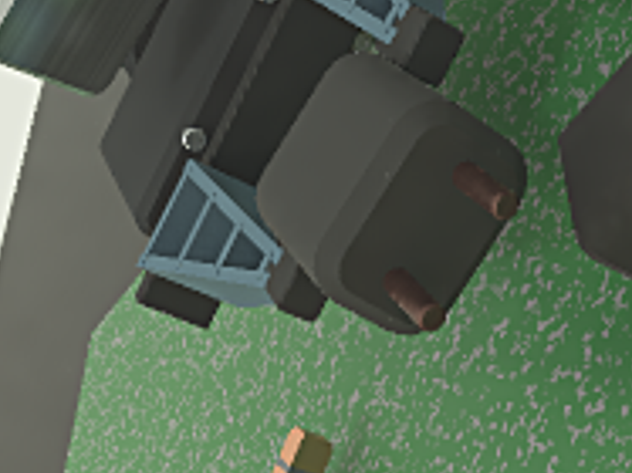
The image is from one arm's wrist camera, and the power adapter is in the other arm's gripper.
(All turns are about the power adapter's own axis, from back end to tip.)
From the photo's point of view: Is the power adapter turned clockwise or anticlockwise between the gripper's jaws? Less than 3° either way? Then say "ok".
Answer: clockwise
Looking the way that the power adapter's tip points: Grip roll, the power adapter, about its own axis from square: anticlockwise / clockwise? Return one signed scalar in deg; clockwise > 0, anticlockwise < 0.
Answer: -5.3
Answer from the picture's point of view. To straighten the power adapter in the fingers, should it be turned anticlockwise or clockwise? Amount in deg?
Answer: anticlockwise, 5.3°
